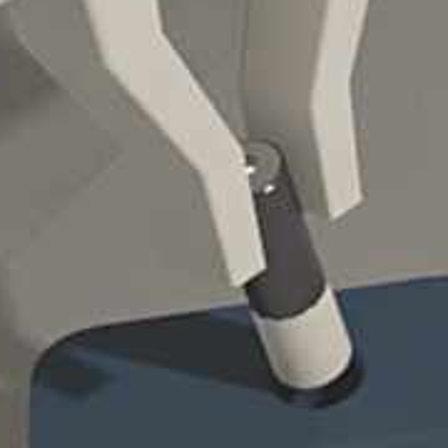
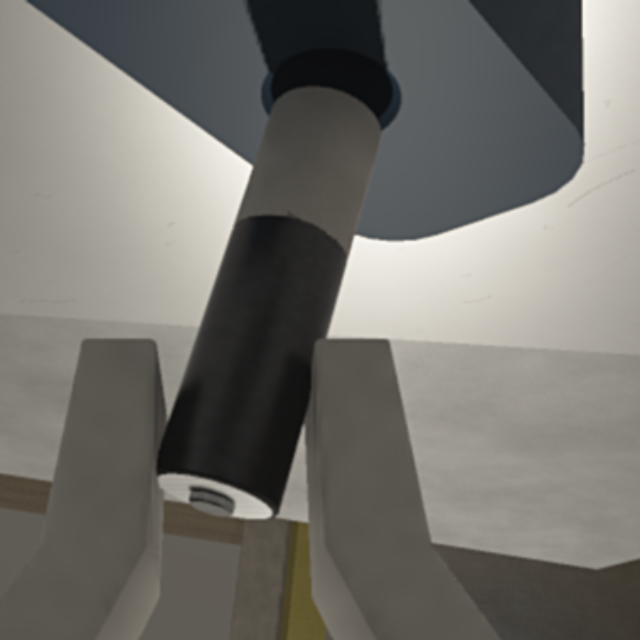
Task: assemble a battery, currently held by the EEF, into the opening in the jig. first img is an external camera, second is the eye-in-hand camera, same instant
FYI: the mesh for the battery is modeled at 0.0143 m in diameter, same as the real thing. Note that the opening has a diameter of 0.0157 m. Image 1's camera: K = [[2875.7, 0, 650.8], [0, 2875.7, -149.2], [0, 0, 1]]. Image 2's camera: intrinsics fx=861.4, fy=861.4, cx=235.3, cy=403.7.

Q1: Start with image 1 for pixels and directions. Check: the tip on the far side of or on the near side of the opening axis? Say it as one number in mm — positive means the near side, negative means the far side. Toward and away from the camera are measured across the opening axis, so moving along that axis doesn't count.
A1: 0
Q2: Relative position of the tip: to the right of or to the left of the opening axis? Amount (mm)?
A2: 0 mm
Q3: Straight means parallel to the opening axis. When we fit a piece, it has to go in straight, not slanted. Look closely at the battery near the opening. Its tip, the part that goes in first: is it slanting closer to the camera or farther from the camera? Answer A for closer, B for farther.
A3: B
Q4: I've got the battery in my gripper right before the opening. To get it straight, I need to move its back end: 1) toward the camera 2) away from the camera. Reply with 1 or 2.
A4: 2
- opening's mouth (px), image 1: (316, 374)
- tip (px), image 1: (312, 357)
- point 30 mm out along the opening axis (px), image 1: (295, 249)
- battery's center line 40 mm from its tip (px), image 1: (257, 208)
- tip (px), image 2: (325, 125)
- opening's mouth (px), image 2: (330, 99)
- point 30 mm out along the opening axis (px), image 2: (307, 310)
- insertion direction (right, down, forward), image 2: [0.12, -0.93, 0.34]
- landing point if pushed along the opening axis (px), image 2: (328, 98)
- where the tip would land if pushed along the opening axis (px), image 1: (315, 374)
